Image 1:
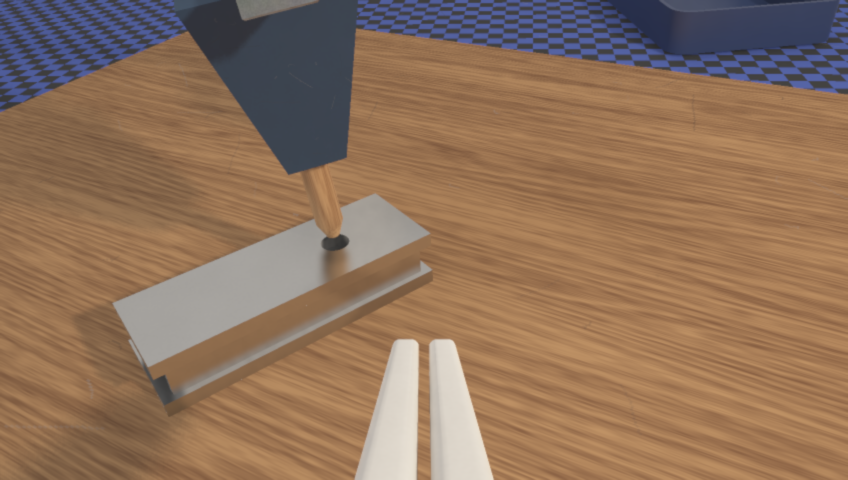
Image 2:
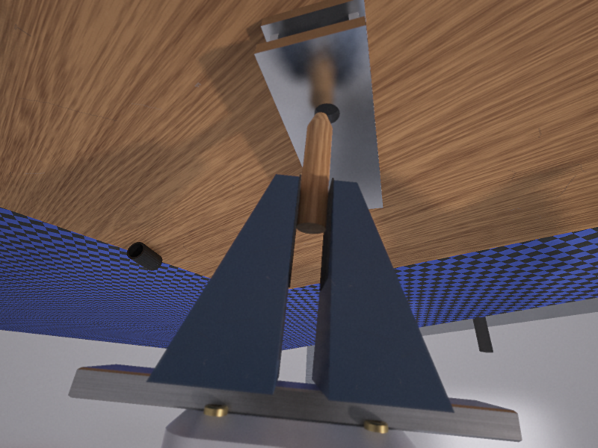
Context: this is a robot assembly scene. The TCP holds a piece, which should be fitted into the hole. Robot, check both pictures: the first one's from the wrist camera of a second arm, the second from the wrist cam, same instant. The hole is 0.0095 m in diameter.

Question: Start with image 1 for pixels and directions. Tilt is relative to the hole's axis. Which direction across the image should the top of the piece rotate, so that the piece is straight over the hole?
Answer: Right
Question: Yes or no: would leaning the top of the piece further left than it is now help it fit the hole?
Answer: no
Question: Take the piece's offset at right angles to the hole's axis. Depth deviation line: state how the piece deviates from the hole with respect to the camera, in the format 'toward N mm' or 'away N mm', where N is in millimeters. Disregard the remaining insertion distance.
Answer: away 2.2 mm
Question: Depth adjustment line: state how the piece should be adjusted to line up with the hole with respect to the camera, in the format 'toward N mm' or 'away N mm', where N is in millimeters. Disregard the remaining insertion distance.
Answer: toward 2.2 mm
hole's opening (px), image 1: [335, 242]
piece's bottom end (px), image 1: [333, 233]
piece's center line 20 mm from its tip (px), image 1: [318, 182]
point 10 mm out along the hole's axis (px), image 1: [331, 217]
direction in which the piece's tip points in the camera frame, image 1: [0.16, 0.80, 0.59]
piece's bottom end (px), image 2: [320, 117]
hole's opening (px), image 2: [326, 114]
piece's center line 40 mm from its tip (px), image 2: [312, 216]
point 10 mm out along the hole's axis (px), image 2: [326, 133]
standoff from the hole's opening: 1.9 mm
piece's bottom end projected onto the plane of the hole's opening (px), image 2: [320, 113]
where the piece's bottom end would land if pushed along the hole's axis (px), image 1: [334, 238]
